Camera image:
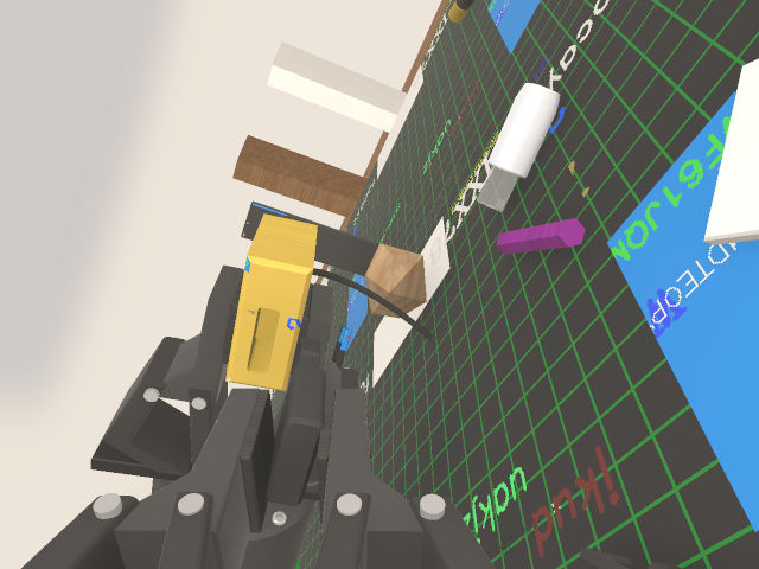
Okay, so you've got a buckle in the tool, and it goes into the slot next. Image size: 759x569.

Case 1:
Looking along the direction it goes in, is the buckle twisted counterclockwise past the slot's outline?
No.

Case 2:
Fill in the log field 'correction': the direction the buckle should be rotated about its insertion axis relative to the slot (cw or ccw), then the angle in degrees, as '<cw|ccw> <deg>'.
ccw 2

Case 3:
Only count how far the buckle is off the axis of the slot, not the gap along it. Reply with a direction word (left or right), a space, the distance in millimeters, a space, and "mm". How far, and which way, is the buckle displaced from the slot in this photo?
right 12.9 mm

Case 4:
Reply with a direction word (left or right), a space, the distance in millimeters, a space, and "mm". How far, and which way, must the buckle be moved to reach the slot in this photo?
left 12.9 mm

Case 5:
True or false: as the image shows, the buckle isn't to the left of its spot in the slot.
True

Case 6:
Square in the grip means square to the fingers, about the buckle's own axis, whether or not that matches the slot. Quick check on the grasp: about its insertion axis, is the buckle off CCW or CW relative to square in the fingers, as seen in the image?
CW

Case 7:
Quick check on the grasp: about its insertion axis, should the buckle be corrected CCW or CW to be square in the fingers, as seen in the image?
CCW

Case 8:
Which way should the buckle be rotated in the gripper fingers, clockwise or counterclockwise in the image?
Counterclockwise

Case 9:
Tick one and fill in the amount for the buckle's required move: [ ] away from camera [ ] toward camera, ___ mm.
Toward camera, 3.1 mm

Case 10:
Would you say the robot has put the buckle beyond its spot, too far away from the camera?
Yes

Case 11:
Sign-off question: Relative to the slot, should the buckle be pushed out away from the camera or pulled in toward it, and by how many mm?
In toward the camera, 3.1 mm
